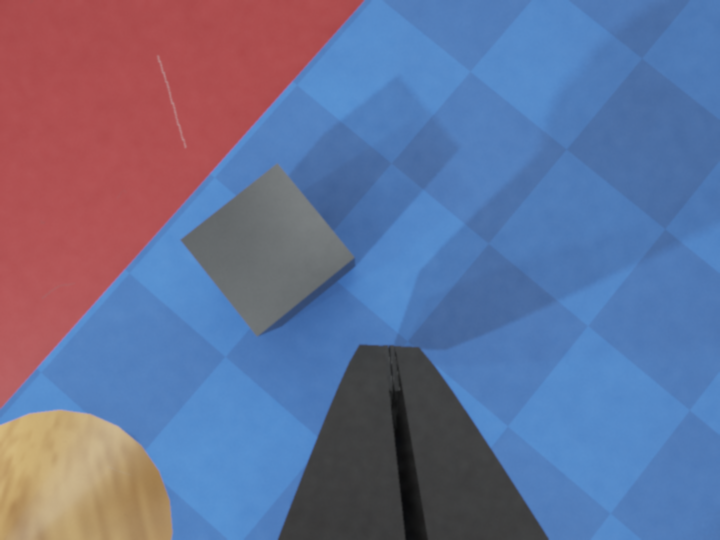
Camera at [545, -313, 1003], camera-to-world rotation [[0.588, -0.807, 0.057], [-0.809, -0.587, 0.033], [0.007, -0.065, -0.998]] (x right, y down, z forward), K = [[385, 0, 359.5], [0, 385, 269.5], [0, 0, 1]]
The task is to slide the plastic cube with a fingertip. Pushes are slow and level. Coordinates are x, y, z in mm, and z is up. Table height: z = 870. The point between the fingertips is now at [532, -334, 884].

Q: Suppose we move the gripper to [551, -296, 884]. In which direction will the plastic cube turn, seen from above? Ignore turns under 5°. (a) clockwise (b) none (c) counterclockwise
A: c

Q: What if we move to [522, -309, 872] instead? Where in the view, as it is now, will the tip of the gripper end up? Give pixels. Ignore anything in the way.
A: [306, 342]

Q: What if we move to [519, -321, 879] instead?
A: [328, 375]

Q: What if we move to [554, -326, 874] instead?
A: [404, 295]
